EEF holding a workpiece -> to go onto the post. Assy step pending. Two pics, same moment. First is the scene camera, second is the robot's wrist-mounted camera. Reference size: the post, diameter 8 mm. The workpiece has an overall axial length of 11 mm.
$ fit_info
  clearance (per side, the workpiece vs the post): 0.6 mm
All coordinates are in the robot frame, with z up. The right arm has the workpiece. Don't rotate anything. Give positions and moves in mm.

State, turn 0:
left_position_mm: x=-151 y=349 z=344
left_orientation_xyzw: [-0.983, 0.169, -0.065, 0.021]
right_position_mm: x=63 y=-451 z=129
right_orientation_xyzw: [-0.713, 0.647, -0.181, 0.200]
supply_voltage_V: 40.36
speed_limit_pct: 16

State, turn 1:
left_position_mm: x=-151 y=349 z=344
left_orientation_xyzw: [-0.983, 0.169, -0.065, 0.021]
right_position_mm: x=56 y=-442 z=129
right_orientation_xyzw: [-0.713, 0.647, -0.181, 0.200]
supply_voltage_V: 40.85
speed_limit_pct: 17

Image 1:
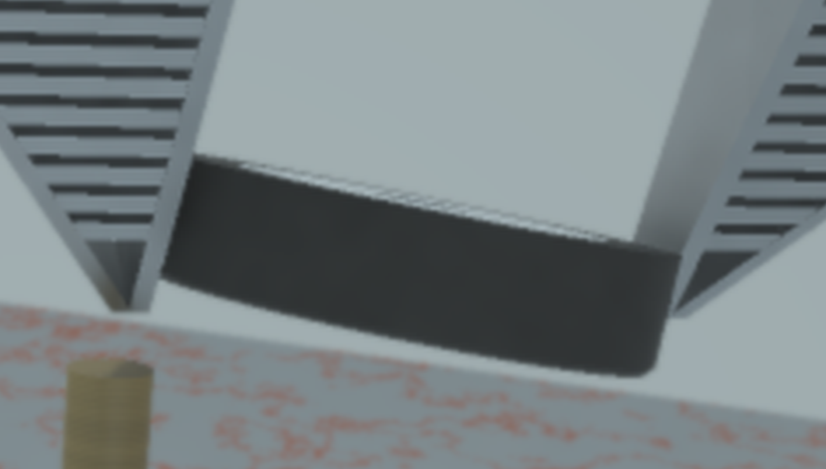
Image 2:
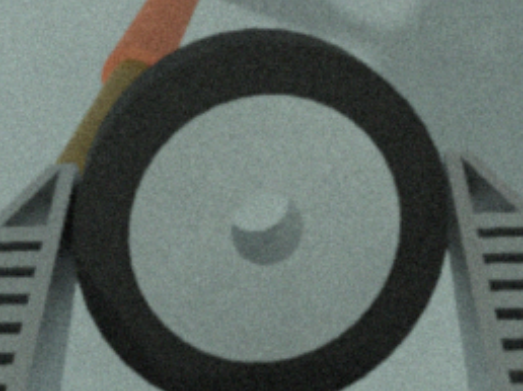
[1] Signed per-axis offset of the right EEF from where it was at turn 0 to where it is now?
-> x=-7 y=9 z=0
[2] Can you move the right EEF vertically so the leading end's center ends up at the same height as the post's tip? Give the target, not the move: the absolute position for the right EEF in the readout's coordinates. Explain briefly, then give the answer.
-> Now at x=56 y=-442 z=129
Move by x=0 y=0 z=-5
x: 56 + 0 = 56
y: -442 + 0 = -442
z: 129 - 5 = 124
So: x=56 y=-442 z=124
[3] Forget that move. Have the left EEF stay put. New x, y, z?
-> x=-151 y=349 z=344
